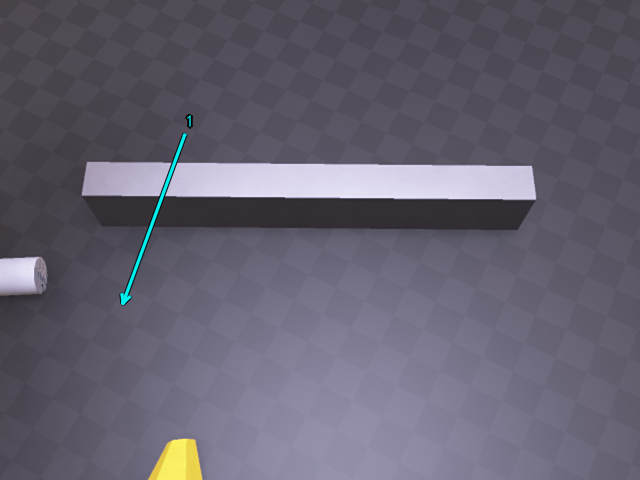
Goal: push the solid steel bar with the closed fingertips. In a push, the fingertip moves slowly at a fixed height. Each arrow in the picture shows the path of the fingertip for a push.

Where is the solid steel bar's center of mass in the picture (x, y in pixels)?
(309, 197)
